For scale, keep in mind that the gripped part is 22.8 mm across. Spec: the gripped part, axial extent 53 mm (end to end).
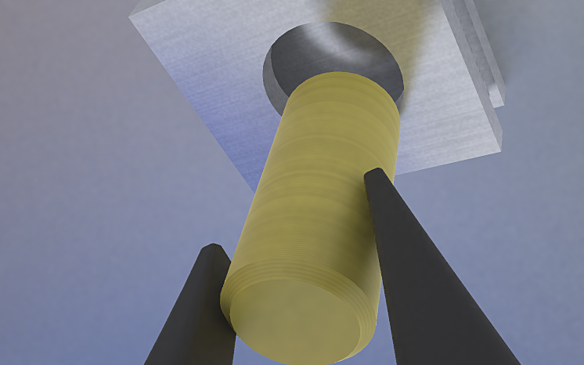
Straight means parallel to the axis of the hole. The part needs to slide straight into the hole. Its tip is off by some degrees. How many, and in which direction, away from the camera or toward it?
6 degrees, away from the camera.
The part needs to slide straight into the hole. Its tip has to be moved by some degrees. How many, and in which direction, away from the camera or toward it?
6 degrees, toward the camera.
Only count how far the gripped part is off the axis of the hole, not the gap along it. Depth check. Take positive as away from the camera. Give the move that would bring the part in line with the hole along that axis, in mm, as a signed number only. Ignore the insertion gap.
-4.8
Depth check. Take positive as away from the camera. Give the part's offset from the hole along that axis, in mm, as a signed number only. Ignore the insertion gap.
+4.8
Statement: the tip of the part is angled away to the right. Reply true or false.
false
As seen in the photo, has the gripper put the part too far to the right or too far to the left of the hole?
It has put it too far to the right.
